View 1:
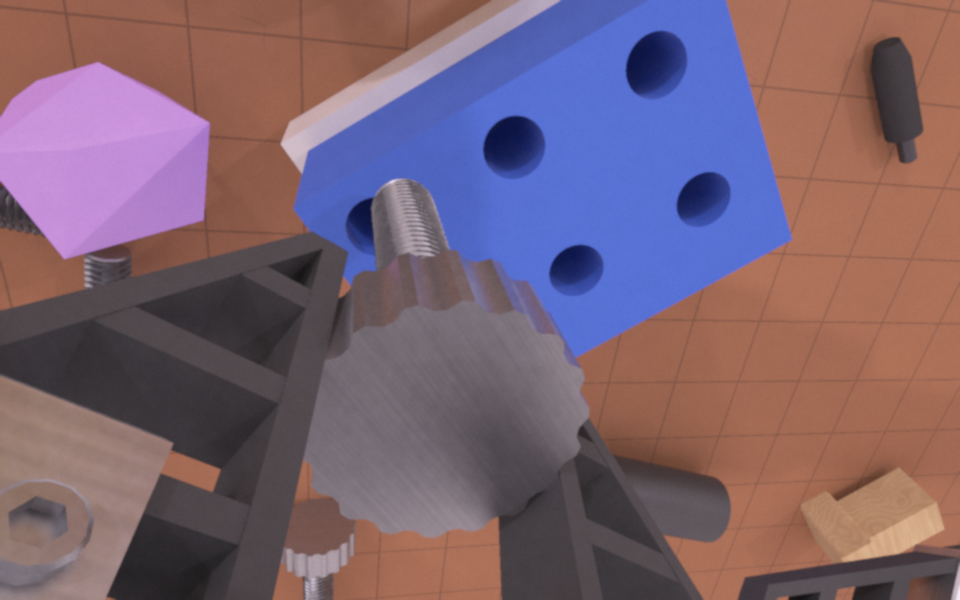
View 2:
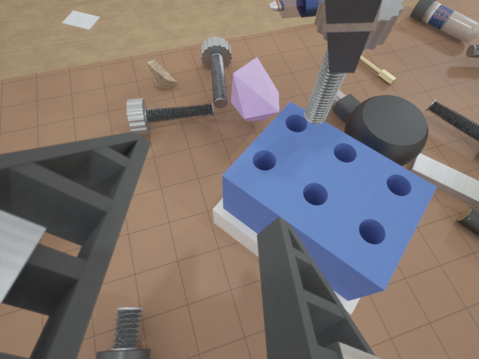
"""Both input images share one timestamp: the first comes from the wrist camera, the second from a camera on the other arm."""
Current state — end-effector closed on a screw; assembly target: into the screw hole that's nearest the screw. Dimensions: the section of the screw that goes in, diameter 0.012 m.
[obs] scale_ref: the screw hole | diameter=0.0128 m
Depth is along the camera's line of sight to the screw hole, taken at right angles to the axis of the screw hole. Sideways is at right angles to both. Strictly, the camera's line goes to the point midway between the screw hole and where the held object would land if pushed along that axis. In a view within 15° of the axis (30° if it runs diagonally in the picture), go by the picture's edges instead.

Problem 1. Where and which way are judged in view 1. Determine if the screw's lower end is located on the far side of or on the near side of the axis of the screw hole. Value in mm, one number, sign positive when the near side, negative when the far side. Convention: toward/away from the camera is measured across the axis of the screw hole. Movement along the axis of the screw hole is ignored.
6.5
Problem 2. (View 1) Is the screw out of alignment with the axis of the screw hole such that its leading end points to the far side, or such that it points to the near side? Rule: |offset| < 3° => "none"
none
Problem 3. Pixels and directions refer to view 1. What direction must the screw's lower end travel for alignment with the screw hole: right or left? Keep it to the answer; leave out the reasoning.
Left
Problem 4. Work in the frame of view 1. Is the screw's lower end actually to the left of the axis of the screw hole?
No
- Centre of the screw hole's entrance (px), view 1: (377, 227)
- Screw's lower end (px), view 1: (403, 207)
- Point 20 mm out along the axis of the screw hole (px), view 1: (381, 267)
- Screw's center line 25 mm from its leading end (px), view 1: (413, 261)
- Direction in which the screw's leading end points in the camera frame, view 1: [-0.18, -0.46, 0.87]
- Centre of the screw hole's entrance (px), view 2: (296, 123)
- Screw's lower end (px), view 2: (314, 116)
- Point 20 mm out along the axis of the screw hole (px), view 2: (304, 99)
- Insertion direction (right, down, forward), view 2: [-0.04, 0.46, 0.89]
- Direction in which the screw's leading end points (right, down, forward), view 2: [-0.04, 0.46, 0.89]
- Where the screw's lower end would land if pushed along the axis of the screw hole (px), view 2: (310, 126)
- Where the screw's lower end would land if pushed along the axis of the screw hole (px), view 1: (400, 193)
